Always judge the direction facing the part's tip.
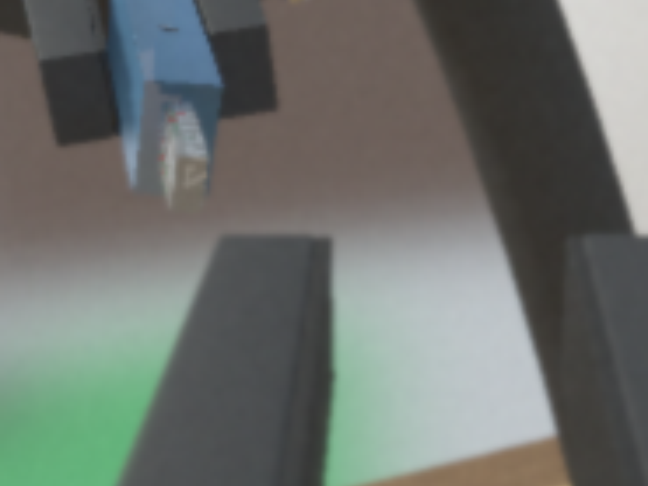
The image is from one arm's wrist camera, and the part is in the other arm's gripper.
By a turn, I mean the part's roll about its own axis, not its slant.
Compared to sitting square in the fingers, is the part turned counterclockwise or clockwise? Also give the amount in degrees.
clockwise, 14.6°
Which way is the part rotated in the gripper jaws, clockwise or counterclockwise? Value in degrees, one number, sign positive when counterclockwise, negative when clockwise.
-14.6
